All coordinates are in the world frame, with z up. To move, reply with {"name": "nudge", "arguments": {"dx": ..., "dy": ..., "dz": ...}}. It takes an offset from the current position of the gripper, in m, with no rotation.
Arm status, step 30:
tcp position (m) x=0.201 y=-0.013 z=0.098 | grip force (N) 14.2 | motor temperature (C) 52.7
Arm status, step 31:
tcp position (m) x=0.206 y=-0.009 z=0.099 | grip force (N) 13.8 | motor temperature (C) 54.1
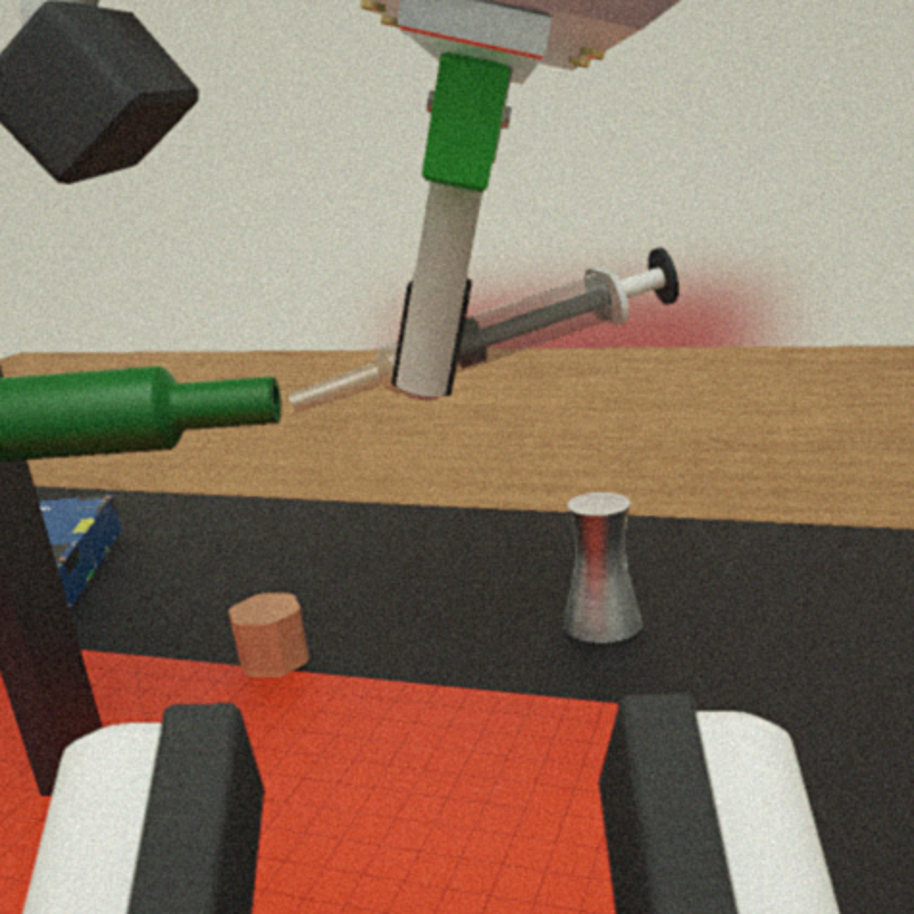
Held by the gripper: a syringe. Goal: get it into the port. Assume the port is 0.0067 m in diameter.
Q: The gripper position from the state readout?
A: x=0.206 y=-0.009 z=0.099

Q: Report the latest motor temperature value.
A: 54.1 C

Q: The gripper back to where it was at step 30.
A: {"name": "nudge", "arguments": {"dx": -0.005, "dy": -0.004, "dz": -0.001}}
